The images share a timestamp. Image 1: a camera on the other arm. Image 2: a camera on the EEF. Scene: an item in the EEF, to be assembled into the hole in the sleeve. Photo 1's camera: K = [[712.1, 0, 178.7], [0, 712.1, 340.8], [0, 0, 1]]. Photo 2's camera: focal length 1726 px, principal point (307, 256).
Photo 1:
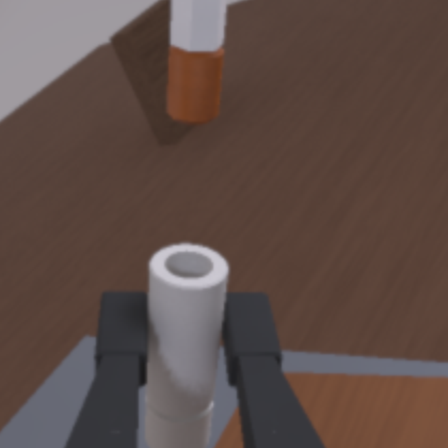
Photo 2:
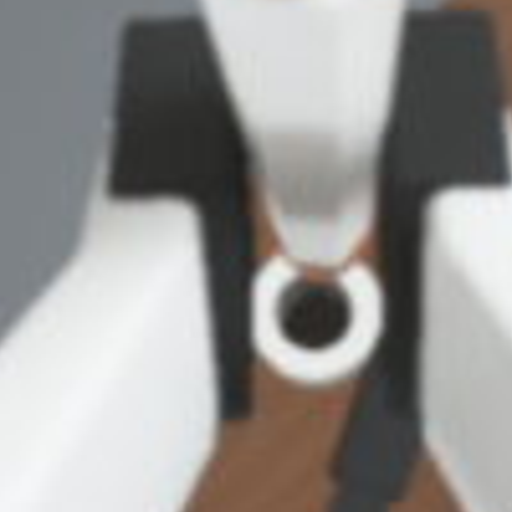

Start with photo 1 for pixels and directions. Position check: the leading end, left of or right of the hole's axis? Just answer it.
Left
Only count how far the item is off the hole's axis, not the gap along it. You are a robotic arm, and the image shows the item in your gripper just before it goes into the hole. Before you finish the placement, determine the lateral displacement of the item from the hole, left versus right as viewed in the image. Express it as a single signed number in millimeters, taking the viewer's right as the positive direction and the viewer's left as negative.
-1 mm
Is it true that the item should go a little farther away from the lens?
No
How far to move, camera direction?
6 mm toward the camera.
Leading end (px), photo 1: (192, 116)
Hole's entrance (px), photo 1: (188, 264)
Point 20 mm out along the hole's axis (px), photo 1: (195, 165)
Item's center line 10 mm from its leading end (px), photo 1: (196, 56)
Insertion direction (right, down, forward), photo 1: [-0.05, 0.77, 0.64]
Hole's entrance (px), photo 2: (313, 311)
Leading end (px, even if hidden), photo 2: (321, 236)
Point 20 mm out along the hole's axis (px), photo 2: (310, 298)
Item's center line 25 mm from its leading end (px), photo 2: (318, 203)
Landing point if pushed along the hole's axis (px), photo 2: (324, 262)
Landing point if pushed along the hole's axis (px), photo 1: (184, 248)
